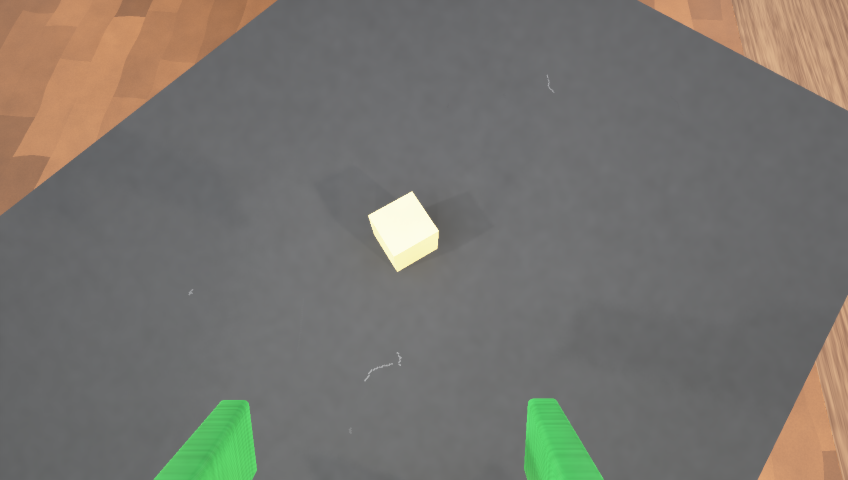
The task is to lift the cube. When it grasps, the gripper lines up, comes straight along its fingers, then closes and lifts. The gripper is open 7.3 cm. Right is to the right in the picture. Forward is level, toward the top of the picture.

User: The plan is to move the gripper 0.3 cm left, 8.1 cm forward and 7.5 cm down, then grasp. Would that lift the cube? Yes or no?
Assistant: No
